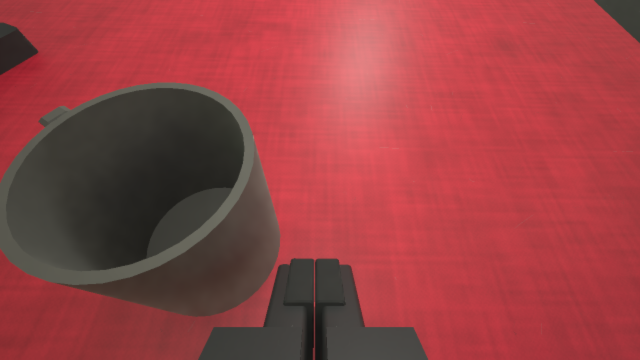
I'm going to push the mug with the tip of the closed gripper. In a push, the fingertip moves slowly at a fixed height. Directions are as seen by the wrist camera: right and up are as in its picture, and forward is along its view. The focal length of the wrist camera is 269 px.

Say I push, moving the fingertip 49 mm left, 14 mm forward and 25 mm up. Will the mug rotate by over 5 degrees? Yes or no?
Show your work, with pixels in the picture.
The push goes from (314, 290) to (199, 216).
In the picture, it goes mostly left.
The center of mass is at (182, 213). Projected to the push's height, it's at (163, 193).
The push's line passes through the center of mass.
Pushing left, through the center of mass, slides it with almost no turn.
Answer: No
